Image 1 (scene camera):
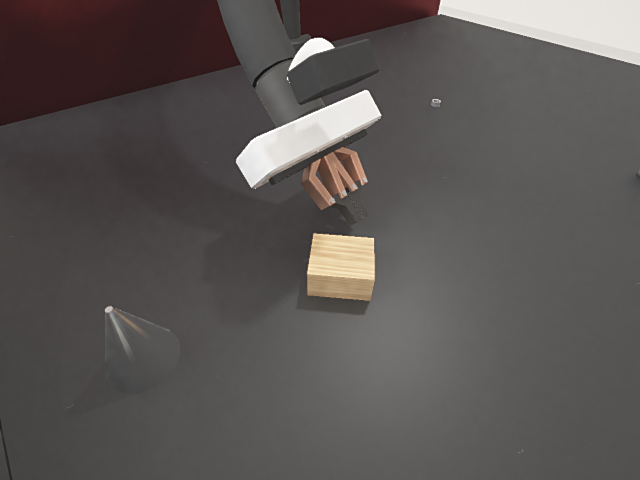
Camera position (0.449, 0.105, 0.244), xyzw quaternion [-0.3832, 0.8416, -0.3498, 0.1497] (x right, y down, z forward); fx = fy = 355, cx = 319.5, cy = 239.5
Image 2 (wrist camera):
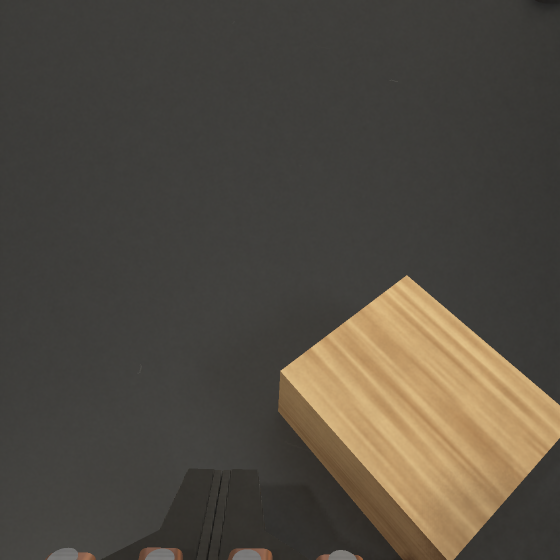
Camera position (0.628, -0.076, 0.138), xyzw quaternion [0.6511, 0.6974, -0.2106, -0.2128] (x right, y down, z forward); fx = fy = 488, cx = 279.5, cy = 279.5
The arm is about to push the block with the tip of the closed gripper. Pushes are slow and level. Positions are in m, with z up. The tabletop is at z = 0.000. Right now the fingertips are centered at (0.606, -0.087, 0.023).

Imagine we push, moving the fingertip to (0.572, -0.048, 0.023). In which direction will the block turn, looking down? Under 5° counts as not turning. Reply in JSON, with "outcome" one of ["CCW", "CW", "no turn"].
{"outcome": "CW"}
